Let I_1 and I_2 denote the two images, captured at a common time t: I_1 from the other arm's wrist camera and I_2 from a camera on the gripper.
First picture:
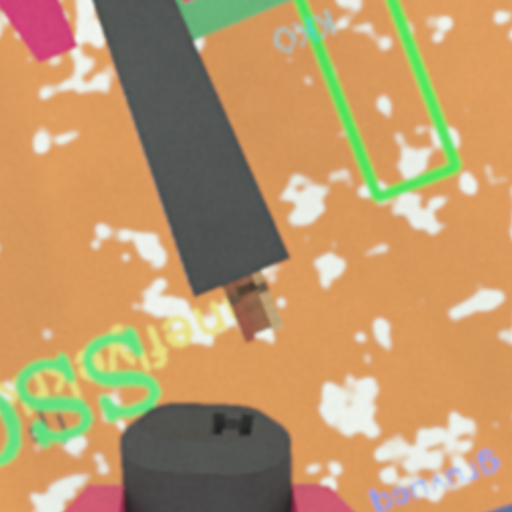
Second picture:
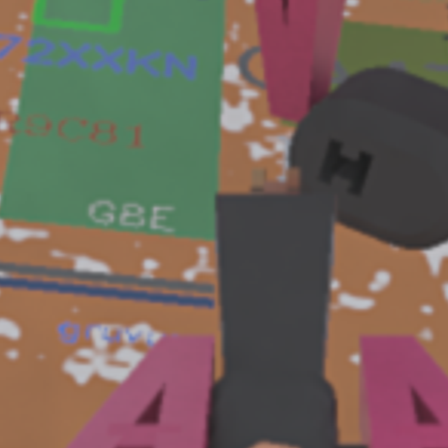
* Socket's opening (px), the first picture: (231, 424)
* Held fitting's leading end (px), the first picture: (260, 328)
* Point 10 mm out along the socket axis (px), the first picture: (229, 346)
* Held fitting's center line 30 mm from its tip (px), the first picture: (162, 77)
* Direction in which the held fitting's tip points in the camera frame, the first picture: [0.36, 0.85, 0.37]
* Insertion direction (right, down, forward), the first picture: [0.05, 0.90, 0.43]
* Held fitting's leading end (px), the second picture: (275, 189)
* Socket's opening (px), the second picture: (345, 167)
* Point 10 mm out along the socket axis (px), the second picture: (315, 197)
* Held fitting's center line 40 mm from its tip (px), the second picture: (273, 386)
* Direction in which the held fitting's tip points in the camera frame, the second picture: [0.03, -0.28, 0.96]
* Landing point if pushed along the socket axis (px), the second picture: (314, 153)
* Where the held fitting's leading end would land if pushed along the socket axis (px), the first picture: (262, 426)

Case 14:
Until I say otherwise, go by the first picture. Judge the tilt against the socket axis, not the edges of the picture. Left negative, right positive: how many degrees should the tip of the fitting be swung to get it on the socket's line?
-18°

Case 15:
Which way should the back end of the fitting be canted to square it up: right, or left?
It should be canted right.

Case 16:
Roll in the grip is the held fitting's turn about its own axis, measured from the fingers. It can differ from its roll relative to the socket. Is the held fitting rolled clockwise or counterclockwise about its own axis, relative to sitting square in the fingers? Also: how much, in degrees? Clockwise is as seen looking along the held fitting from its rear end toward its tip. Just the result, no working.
0°

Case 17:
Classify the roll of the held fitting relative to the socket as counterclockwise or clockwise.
Counterclockwise

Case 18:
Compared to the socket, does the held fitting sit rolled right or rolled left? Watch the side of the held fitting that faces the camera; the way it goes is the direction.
Right

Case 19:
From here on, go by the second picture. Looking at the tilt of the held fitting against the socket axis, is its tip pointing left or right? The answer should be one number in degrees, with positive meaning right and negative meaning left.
-18

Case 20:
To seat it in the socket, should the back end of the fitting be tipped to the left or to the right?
left
